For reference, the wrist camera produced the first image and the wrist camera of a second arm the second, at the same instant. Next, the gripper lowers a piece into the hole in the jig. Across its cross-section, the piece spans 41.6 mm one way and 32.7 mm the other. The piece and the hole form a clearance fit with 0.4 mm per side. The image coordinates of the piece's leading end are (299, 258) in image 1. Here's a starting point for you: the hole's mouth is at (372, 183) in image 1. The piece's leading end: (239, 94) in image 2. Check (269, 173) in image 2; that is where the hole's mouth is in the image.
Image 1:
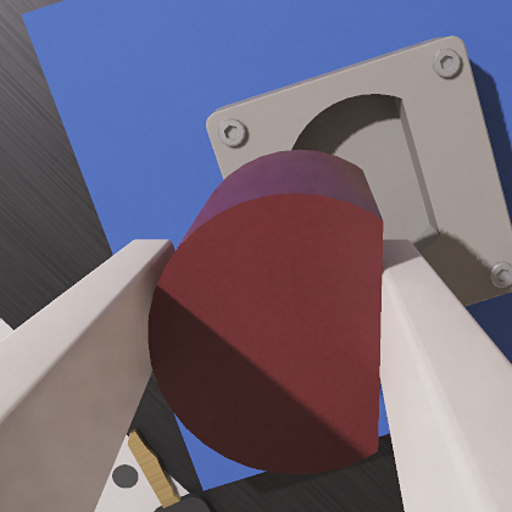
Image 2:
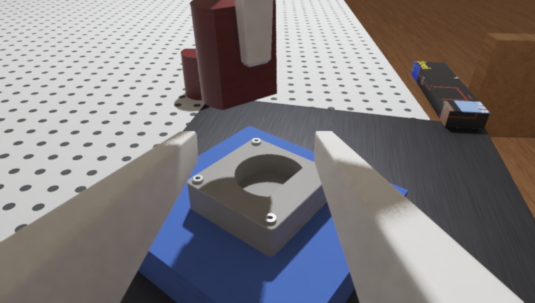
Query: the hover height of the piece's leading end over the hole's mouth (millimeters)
45.9
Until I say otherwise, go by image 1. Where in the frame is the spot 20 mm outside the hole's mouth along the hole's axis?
(382, 196)
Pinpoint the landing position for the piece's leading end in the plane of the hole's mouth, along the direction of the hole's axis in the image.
(293, 216)
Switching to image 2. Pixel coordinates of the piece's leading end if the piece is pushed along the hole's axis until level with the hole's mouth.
(241, 162)
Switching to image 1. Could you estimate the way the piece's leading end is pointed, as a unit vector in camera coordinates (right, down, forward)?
[0.00, -0.27, 0.96]
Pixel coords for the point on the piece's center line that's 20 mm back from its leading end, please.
(298, 285)
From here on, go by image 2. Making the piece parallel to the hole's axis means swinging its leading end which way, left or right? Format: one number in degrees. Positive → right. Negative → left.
-2
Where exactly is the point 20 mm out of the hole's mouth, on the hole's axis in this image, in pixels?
(270, 145)
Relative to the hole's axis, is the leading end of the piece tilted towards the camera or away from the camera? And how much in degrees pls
2° towards
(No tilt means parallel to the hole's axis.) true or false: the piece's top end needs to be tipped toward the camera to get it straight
true
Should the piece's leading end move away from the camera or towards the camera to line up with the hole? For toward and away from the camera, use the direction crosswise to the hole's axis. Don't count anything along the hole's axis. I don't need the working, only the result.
Towards
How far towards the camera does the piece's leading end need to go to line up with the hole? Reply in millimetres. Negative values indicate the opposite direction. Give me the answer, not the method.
+11.7
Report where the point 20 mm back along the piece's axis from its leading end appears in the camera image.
(237, 59)
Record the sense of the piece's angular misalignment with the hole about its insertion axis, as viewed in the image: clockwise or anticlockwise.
clockwise
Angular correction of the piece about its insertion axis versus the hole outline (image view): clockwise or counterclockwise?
counterclockwise
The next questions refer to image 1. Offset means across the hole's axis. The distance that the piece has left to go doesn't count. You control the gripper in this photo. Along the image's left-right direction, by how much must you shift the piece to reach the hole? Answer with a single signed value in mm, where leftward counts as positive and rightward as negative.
-19.1 mm
